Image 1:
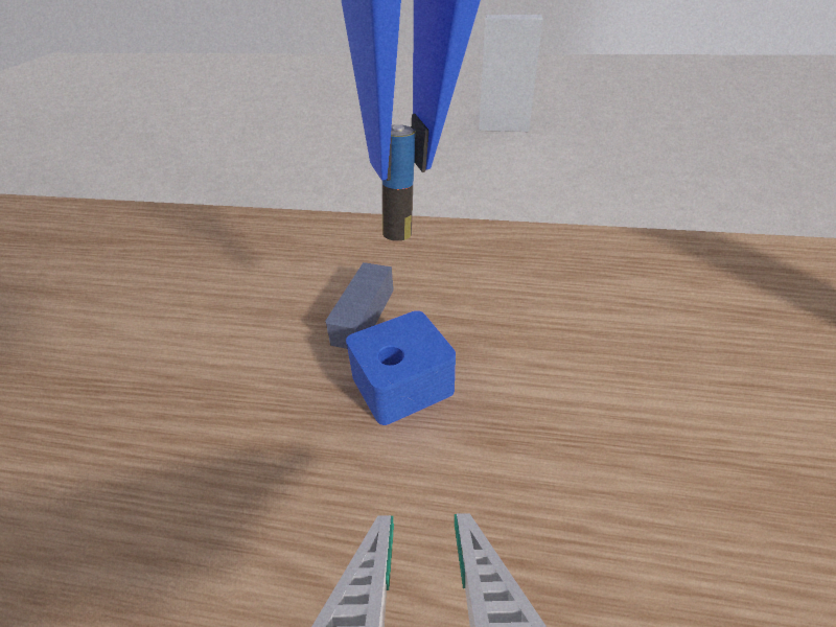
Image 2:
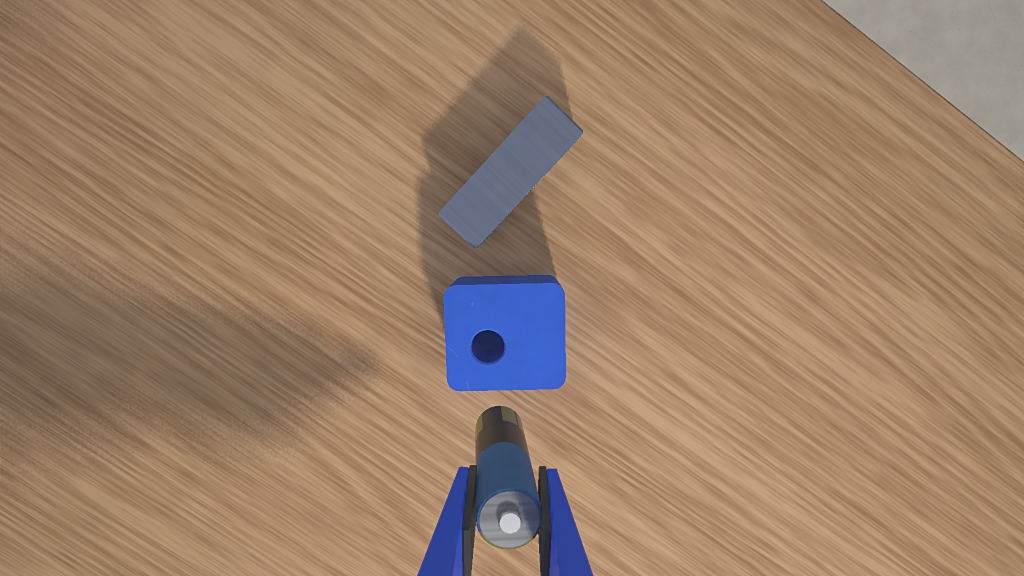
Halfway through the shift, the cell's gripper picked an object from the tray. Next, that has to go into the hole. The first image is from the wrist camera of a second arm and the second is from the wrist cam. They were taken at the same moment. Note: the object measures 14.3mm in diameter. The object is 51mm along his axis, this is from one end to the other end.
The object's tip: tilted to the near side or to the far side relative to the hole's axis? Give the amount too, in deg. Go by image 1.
Near side, 1 degree
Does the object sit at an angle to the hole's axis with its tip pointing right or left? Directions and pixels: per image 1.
Left
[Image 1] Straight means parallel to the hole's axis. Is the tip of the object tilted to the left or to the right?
The tip is tilted to the left.
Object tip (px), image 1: (396, 233)
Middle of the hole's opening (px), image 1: (390, 355)
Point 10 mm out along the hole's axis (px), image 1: (389, 343)
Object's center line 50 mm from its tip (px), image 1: (398, 129)
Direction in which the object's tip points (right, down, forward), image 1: [-0.03, 0.77, 0.64]
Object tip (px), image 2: (499, 427)
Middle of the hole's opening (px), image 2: (487, 346)
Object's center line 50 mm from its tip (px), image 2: (509, 519)
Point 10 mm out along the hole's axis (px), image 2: (486, 352)
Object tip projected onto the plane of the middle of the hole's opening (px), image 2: (504, 356)
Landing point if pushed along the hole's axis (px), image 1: (405, 355)
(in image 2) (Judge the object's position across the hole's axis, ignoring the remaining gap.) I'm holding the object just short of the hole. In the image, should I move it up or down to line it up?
up
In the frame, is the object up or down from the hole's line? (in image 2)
It's down from the line in the frame.
